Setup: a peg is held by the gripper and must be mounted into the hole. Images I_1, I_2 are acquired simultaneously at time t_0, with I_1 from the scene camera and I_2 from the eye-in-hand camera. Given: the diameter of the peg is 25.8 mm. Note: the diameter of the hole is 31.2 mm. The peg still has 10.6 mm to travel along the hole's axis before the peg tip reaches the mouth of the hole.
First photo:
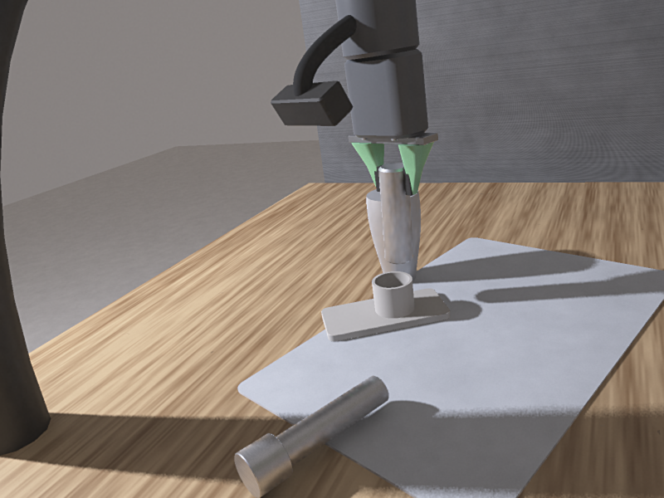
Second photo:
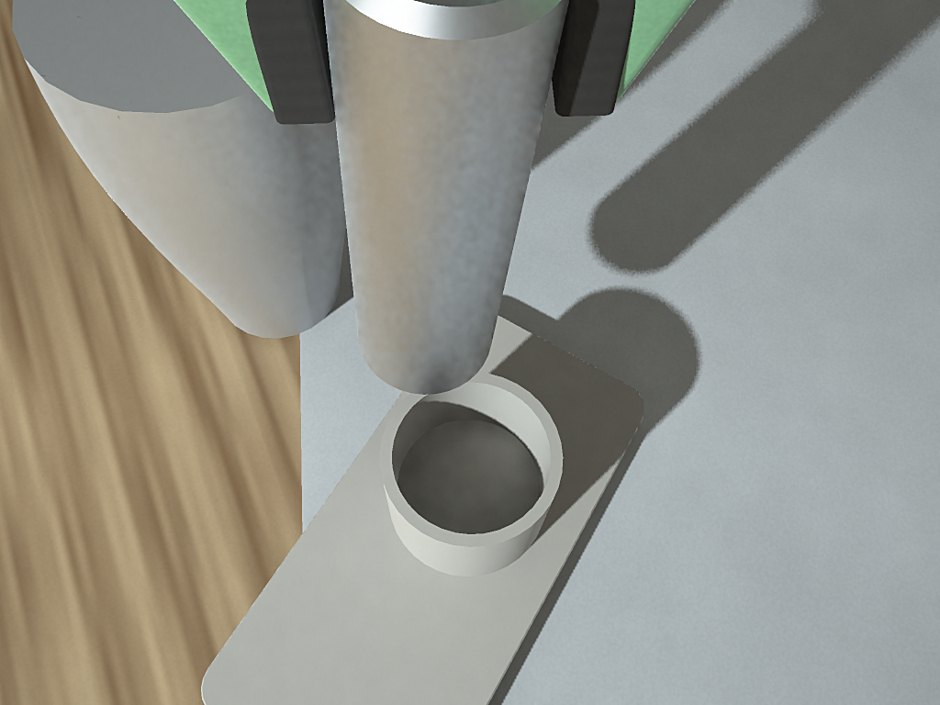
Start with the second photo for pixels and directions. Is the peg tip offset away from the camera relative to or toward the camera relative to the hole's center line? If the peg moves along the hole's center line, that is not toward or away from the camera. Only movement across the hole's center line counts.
away
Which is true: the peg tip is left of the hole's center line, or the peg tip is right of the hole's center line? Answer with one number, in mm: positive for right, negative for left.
-9.4
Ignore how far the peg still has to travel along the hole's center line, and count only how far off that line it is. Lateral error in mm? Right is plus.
-9.4 mm
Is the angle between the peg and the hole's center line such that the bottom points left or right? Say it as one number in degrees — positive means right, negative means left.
-3
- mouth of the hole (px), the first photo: (391, 279)
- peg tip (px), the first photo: (399, 259)
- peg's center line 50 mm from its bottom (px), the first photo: (396, 207)
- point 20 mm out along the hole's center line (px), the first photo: (389, 259)
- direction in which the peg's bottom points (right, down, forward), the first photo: [0.10, 0.91, 0.40]
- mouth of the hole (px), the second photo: (471, 455)
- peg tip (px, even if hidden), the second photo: (425, 337)
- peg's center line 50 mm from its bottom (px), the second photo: (435, 174)
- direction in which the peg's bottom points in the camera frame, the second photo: [-0.08, 0.44, 0.90]
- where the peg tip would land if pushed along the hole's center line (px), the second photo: (426, 360)
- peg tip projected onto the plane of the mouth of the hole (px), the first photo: (400, 269)
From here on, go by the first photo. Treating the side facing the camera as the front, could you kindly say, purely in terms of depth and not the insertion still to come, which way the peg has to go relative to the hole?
Toward the front
